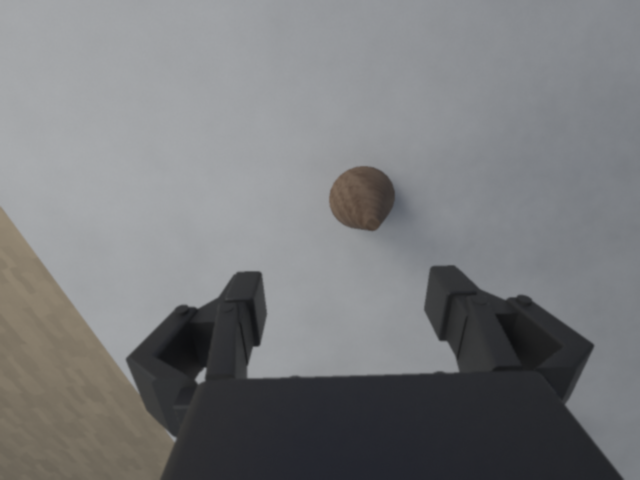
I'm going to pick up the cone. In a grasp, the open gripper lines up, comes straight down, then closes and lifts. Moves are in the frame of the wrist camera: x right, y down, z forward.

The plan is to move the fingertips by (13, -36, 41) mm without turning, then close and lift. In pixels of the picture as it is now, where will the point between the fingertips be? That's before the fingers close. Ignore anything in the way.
(363, 214)

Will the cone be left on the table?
No.

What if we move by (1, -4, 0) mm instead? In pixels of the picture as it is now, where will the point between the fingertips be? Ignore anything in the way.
(347, 283)

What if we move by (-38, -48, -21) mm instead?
(244, 167)

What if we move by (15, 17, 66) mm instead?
(360, 300)

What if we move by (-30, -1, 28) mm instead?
(284, 279)

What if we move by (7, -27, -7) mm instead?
(363, 226)

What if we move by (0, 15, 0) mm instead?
(345, 325)

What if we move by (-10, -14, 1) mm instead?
(323, 257)
